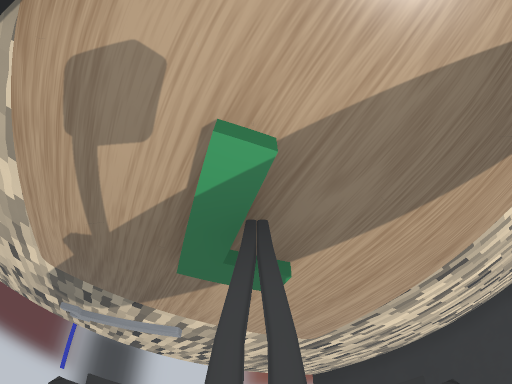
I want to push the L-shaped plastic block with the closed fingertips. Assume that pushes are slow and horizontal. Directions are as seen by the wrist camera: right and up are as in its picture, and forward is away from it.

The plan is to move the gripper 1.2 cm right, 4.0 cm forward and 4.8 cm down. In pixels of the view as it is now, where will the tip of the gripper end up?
[273, 284]

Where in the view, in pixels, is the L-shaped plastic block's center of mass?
[227, 240]

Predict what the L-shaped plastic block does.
It slides, and turns clockwise by about 20° (seen from above).

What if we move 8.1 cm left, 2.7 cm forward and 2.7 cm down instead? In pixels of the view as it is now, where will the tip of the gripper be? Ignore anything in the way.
[141, 257]
